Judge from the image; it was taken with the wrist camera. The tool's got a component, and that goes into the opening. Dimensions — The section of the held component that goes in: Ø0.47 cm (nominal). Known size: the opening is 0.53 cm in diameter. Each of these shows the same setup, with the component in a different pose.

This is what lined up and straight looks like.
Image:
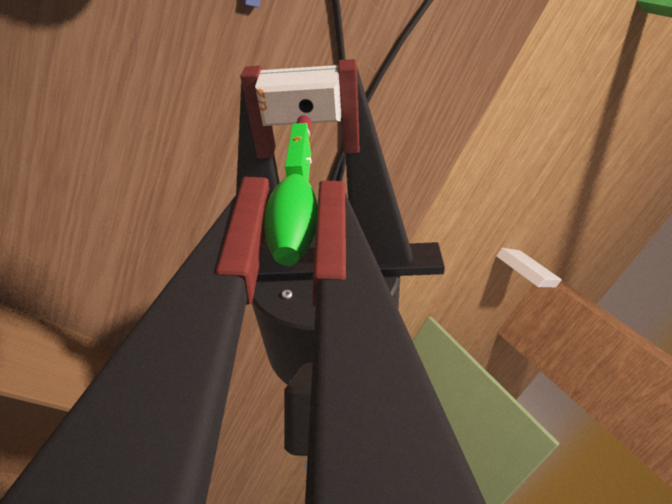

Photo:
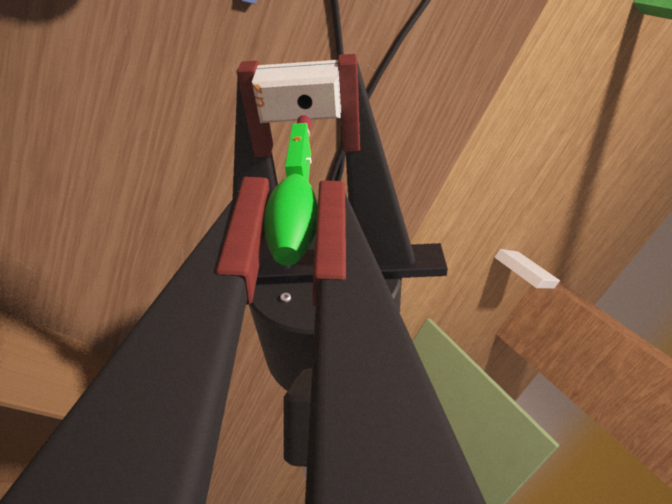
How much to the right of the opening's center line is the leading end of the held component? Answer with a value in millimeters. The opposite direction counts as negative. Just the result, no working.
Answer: 0.5

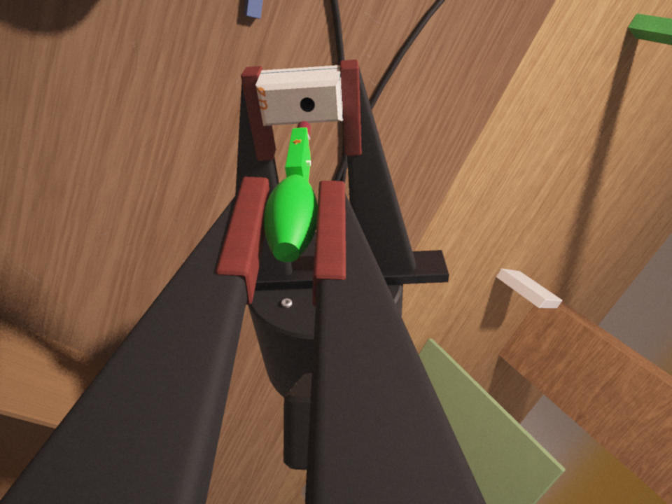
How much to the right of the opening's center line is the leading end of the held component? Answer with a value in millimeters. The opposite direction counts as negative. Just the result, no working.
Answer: -0.1

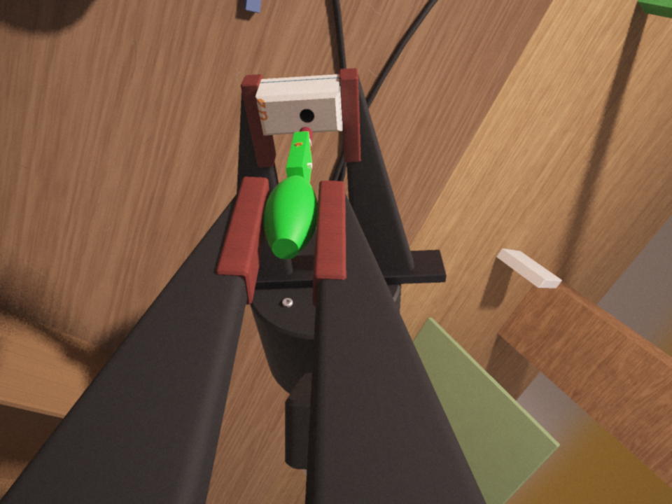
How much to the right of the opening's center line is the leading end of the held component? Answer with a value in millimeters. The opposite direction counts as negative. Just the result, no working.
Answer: 0.3

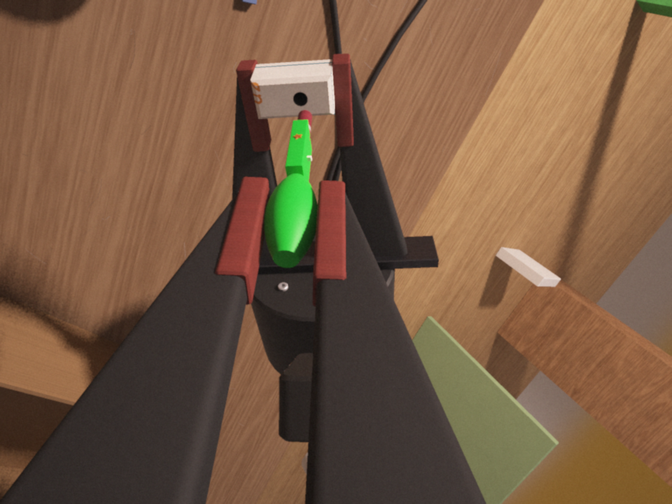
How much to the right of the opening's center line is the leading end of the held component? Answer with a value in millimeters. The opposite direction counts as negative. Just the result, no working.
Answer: 2.4

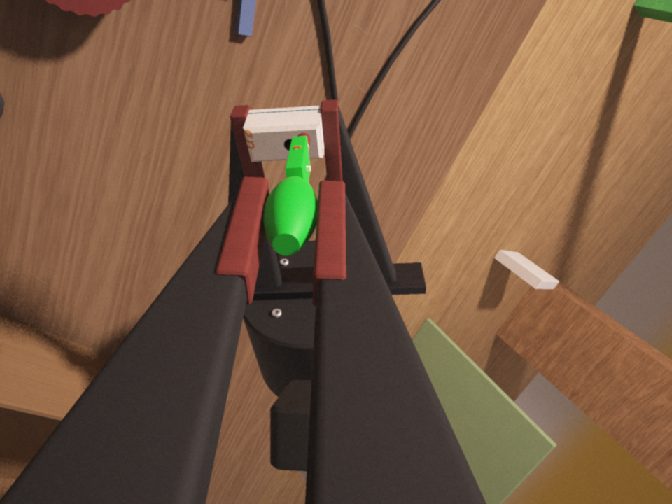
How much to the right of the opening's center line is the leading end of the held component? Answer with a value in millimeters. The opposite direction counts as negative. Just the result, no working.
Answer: 4.3

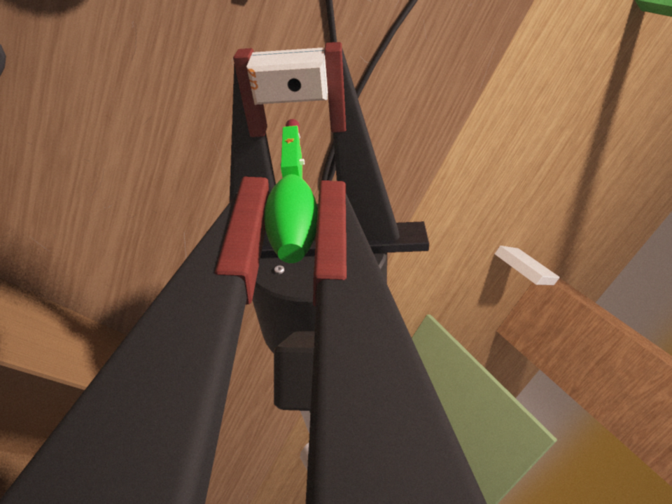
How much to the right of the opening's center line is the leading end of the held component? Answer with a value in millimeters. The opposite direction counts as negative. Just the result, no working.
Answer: 1.9

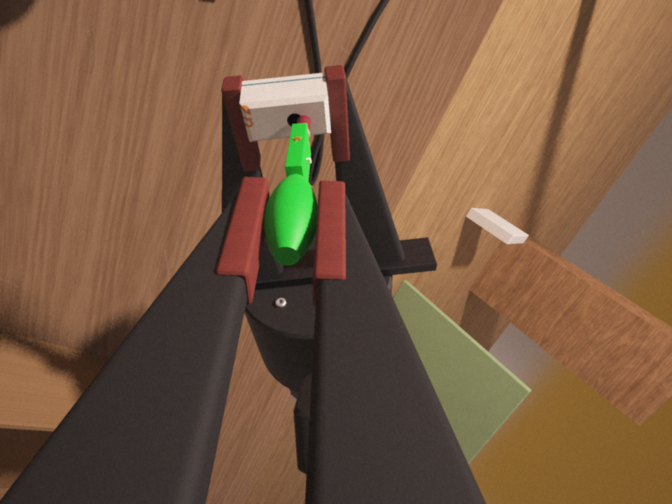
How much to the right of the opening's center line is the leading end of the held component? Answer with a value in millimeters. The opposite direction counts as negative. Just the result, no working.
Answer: 3.0
